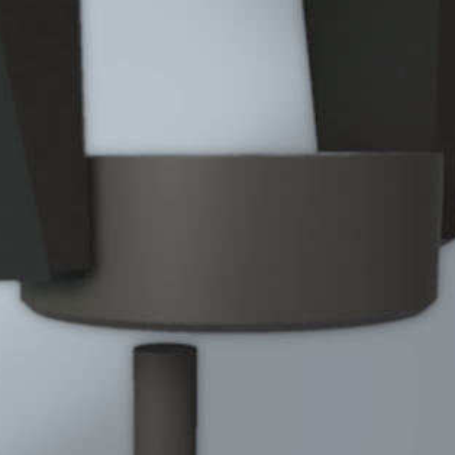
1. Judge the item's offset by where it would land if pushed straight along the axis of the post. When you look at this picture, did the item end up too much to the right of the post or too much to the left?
right
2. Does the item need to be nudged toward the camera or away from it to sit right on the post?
Away from it
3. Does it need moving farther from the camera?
Yes.
